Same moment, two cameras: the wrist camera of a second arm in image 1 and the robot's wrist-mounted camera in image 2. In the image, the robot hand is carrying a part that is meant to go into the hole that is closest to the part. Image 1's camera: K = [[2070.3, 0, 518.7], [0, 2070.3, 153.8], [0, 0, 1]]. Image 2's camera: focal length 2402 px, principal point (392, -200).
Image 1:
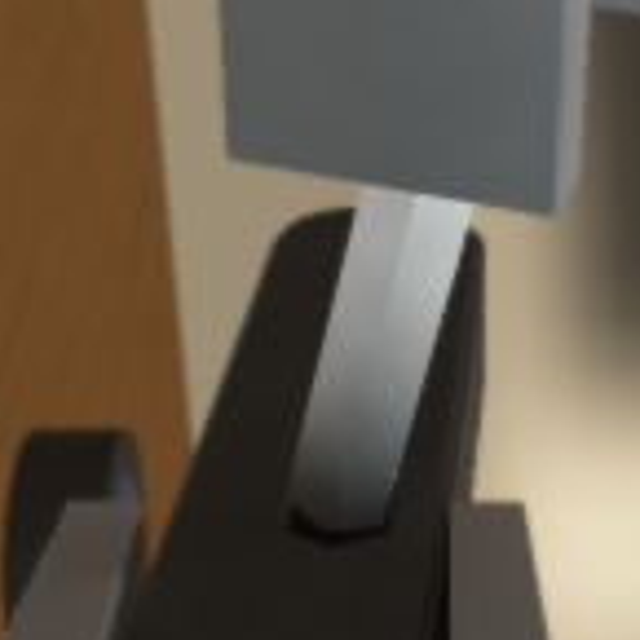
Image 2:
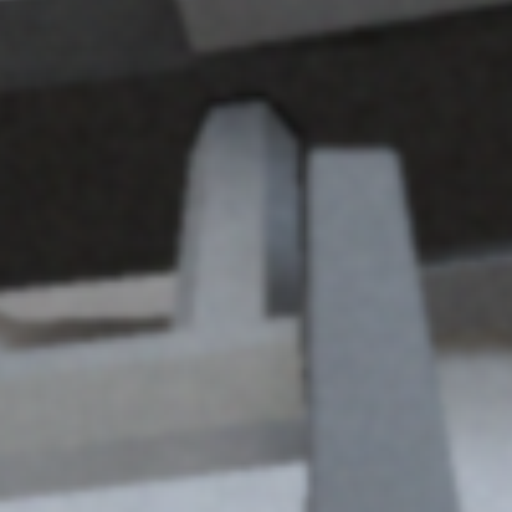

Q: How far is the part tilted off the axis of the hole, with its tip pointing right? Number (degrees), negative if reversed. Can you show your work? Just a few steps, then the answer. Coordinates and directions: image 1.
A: Tip at (338, 497)
20 mm back along its center line: (395, 282)
If it were straight, that would be at (333, 241)
The difference has a component of 61.0 px right
At about 14.88 px/mm, that's 61.0 / 14.88 = 4.1 mm
Its rear end leans asin(4.1 / 20) = 12° that way, so its tip points left
Answer: -12
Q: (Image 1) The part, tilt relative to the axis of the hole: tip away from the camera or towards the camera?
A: away
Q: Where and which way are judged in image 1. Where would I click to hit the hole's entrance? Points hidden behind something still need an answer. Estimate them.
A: (338, 512)
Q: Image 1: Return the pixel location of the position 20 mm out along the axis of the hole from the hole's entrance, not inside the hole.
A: (333, 258)
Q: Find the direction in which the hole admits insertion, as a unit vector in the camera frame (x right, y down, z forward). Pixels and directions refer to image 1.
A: [-0.01, 0.93, 0.36]
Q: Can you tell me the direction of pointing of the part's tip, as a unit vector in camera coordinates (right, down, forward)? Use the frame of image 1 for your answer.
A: [-0.24, 0.80, 0.54]
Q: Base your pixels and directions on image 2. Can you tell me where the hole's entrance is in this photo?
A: (247, 139)
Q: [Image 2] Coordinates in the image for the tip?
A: (244, 147)
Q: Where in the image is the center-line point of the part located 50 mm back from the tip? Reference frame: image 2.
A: (235, 382)
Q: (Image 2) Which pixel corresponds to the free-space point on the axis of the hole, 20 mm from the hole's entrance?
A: (200, 284)
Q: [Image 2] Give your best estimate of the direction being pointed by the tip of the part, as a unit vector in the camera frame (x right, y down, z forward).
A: [-0.05, -0.13, 0.99]
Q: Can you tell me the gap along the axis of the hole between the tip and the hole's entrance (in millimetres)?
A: 1.2 mm
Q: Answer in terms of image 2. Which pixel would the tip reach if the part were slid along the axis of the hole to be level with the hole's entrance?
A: (247, 139)
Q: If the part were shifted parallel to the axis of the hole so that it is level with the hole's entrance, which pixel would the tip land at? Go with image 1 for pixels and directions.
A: (338, 512)
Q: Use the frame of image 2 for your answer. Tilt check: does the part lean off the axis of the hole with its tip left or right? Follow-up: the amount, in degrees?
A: left, 4°
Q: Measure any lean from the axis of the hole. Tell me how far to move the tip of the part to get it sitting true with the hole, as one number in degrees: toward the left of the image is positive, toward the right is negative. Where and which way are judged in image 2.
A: -4°
